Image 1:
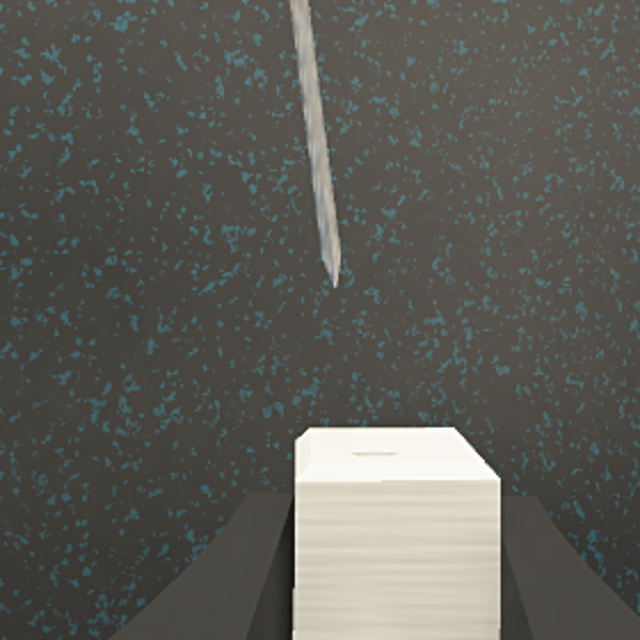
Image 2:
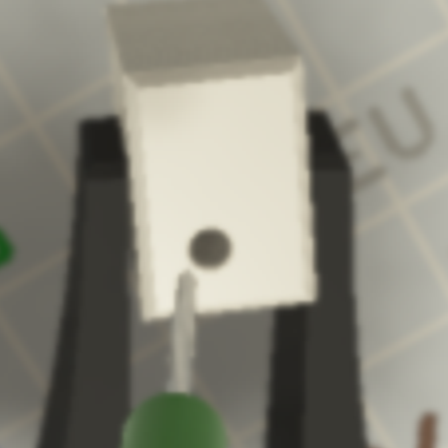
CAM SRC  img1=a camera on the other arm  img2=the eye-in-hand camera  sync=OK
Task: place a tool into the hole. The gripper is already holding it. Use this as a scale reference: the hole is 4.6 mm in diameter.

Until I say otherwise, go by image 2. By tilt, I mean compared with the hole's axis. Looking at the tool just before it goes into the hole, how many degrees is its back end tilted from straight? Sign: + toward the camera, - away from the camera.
+3°
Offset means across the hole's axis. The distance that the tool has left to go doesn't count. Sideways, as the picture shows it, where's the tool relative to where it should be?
Too far left
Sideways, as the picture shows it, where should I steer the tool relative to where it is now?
Further right
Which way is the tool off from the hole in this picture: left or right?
left
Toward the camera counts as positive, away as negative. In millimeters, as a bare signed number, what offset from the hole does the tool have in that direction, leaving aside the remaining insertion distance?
6
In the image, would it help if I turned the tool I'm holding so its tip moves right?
No
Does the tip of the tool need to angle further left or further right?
Further left
